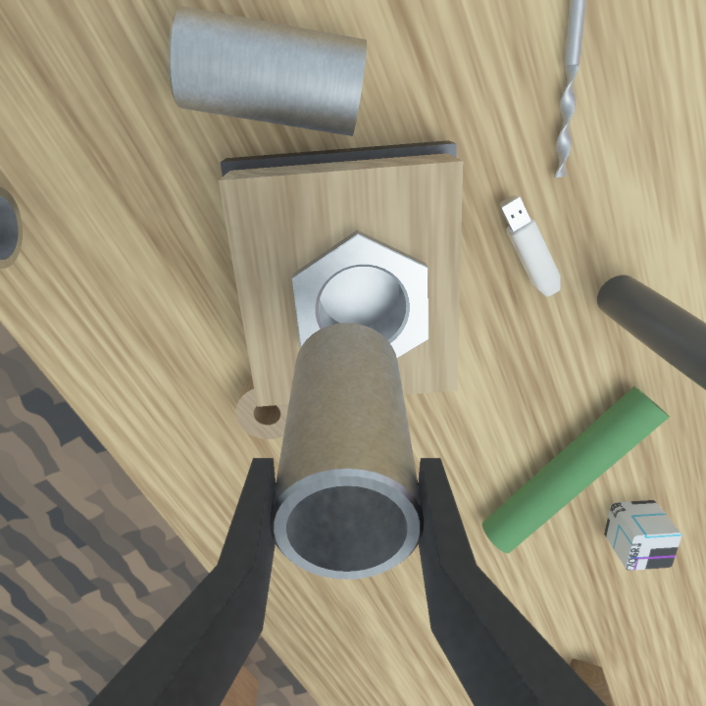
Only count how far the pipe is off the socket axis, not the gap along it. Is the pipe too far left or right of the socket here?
left
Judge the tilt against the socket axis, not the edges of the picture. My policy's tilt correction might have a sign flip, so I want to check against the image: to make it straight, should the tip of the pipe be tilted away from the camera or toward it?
The tip should be tilted away from the camera.
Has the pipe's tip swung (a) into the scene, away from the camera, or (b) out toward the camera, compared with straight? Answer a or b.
b
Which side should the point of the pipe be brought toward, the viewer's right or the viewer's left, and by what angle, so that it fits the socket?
The viewer's left, 2°
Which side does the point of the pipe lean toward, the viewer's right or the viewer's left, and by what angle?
The viewer's right, 2°
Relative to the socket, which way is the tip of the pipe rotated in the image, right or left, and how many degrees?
Right, 2 degrees
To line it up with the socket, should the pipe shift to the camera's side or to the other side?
the camera's side
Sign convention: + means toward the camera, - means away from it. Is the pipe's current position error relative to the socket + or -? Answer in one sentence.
The error is -.
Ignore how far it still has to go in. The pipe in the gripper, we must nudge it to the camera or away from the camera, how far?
To the camera, 2.3 mm.
